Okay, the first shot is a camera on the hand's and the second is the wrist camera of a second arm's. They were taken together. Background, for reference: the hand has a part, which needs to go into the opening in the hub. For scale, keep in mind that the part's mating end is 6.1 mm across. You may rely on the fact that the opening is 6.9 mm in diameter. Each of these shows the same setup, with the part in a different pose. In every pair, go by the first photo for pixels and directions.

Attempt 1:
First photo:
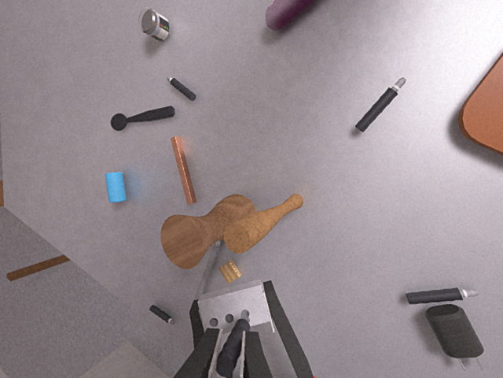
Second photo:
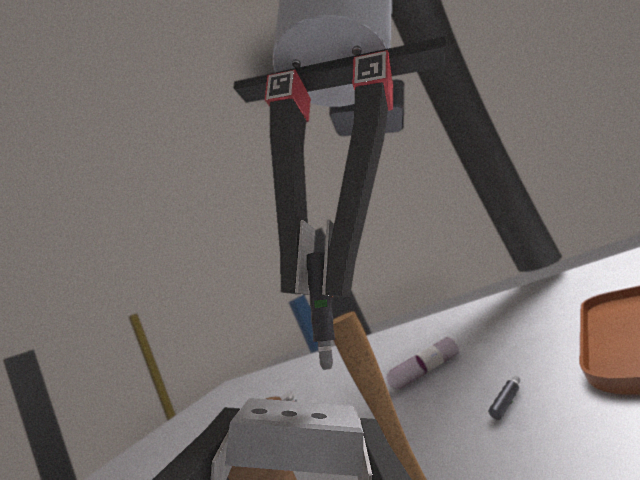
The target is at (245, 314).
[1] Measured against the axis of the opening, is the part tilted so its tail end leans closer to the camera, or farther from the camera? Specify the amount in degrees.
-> 0.8° closer
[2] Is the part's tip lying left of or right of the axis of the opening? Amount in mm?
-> 1 mm right
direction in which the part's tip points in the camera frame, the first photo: [0.18, 0.10, 0.98]

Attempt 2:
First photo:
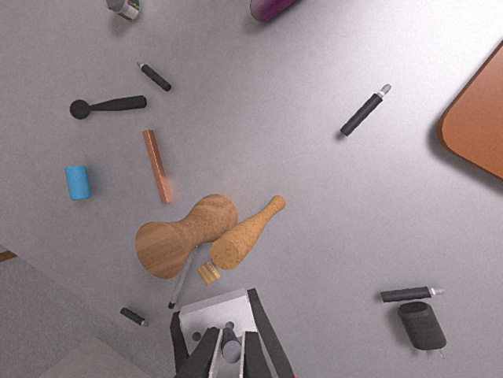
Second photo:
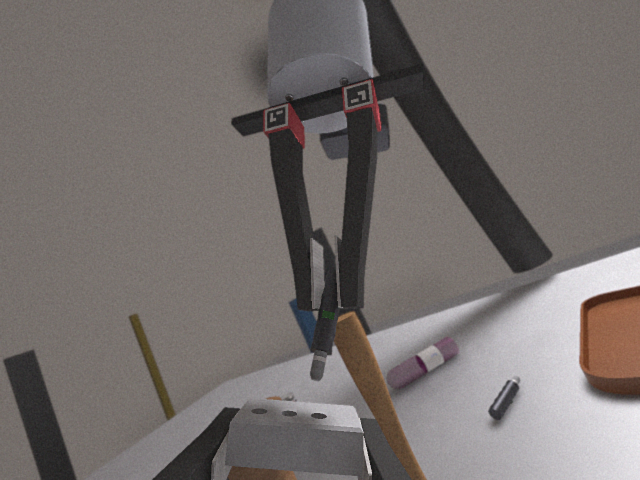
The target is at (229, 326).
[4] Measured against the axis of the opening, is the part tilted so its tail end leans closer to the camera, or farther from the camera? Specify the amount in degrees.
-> 21.2° closer
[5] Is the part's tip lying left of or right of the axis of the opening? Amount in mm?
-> 3 mm left
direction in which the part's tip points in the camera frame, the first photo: [-0.16, 0.38, 0.91]

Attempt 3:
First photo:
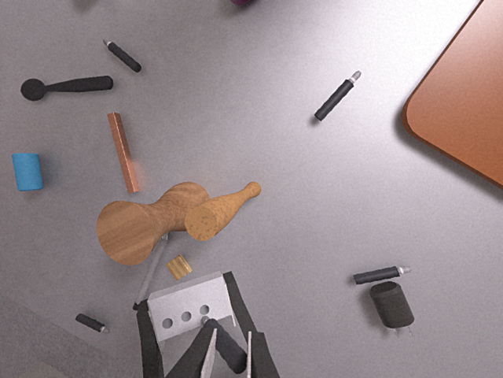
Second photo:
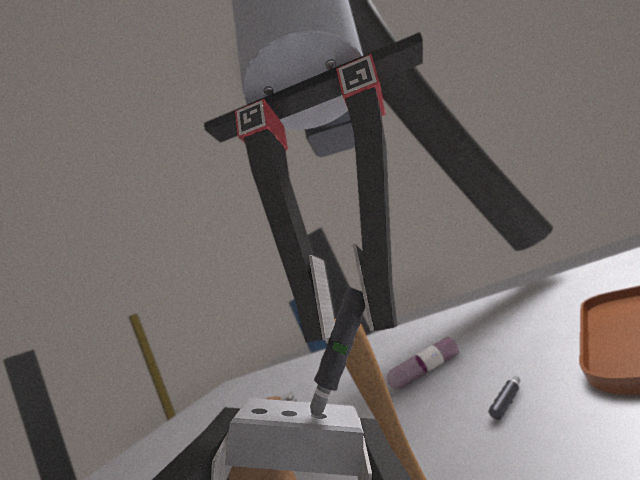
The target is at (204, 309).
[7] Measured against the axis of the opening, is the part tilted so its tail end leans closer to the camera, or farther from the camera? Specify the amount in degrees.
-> 2.2° farther
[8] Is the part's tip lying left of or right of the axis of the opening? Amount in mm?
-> 1 mm left
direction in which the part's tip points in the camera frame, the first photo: [-0.52, 0.05, 0.85]

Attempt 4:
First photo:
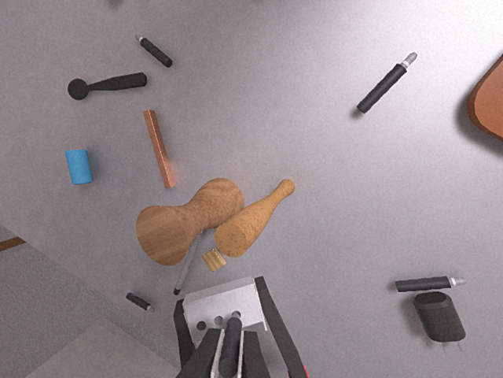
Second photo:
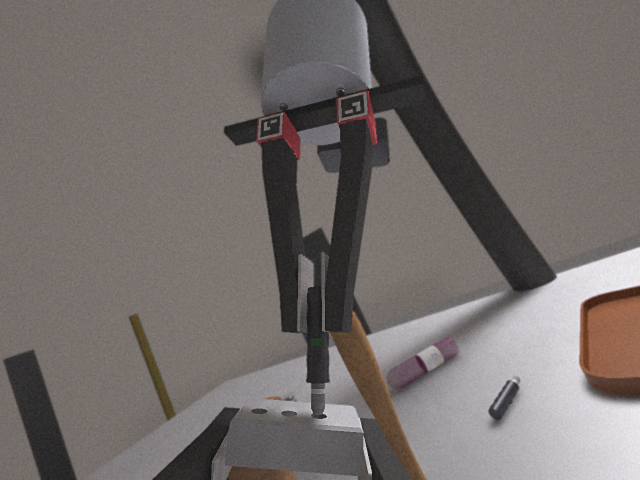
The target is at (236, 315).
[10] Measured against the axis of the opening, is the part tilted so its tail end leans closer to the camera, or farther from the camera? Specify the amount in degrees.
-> 5.6° closer
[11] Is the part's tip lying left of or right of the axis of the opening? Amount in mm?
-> 0 mm
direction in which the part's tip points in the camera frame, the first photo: [0.00, 0.06, 1.00]

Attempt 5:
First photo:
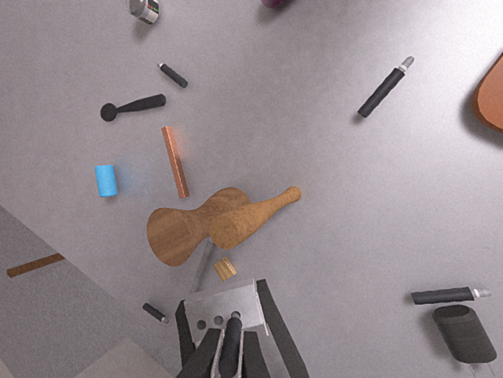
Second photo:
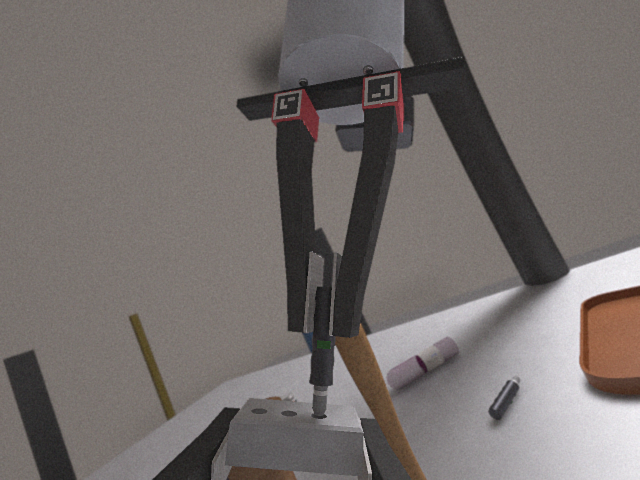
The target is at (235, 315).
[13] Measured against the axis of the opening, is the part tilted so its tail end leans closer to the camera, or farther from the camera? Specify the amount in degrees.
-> 0.0°
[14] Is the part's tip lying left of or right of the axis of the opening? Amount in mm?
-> 0 mm
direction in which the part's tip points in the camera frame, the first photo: [0.00, 0.06, 1.00]
